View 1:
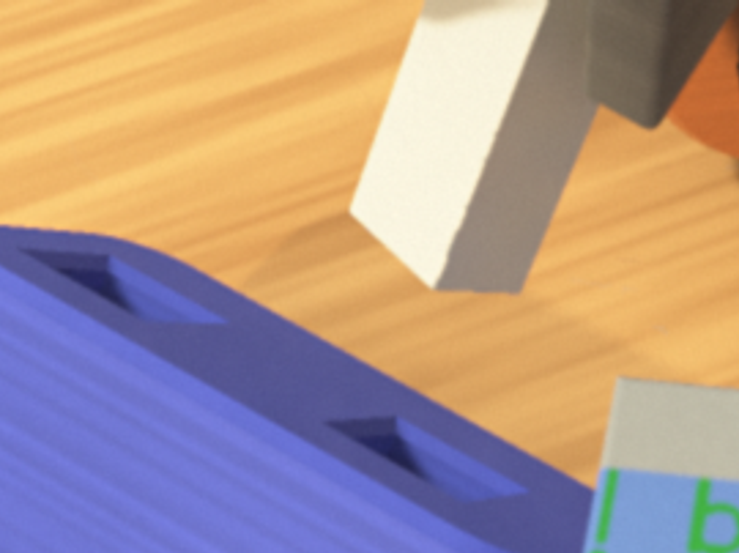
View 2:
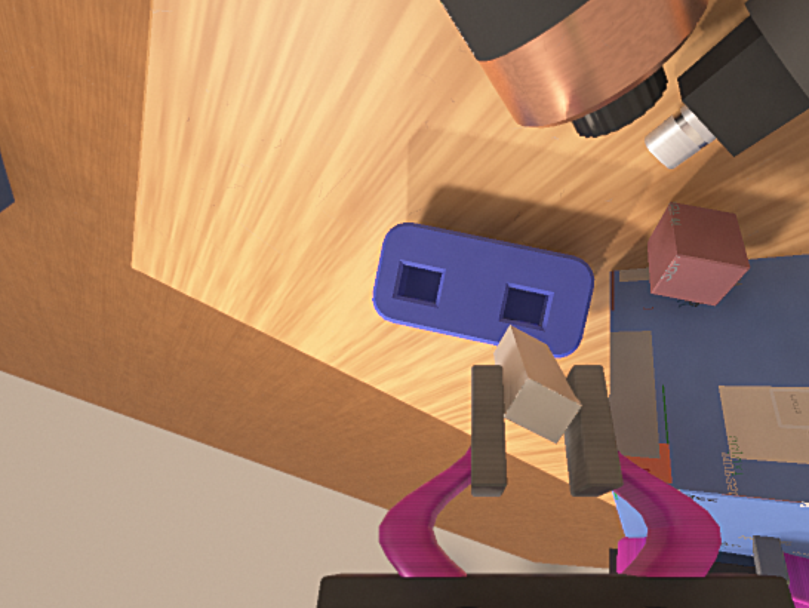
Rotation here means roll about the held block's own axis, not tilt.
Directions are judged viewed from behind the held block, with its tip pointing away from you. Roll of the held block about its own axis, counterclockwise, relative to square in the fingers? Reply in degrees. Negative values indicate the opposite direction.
-29
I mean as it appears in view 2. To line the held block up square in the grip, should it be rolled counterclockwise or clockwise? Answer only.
Counterclockwise
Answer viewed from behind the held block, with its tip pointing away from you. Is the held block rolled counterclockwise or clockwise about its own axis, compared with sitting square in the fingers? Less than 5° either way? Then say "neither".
Clockwise
